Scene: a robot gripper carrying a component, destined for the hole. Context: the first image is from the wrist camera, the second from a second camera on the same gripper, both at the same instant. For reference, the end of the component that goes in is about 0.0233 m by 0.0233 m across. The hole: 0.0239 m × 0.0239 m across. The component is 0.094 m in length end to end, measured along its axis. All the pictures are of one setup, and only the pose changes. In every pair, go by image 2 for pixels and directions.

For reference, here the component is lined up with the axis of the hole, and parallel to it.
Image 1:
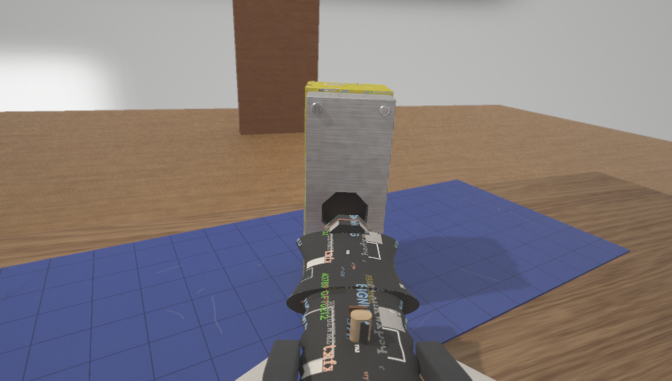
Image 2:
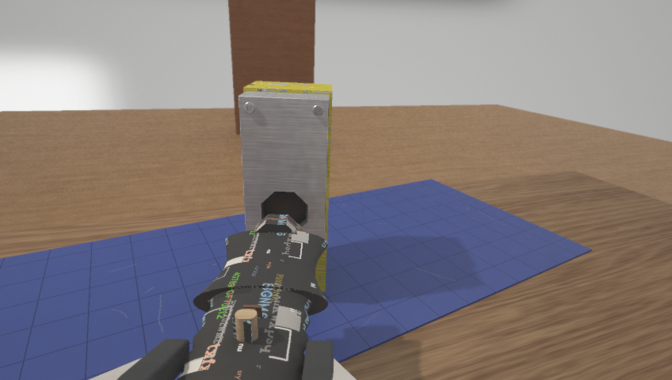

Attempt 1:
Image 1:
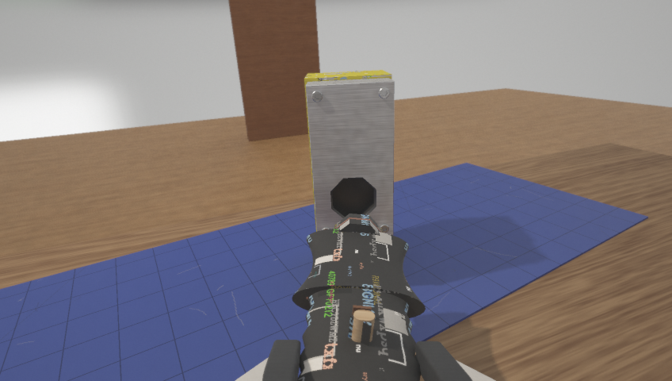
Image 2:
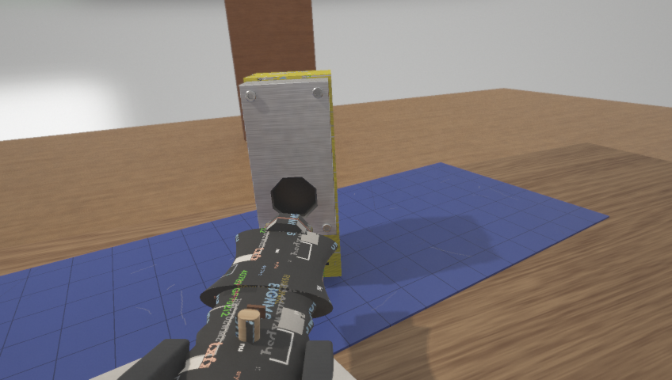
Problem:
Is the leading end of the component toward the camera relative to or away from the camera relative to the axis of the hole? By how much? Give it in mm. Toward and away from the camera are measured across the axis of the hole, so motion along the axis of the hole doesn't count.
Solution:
6.0 mm away
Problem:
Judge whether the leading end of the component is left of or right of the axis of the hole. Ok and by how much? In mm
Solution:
1.4 mm right
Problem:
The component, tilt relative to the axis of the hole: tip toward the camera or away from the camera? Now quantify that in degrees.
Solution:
1° toward
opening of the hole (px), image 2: (294, 198)
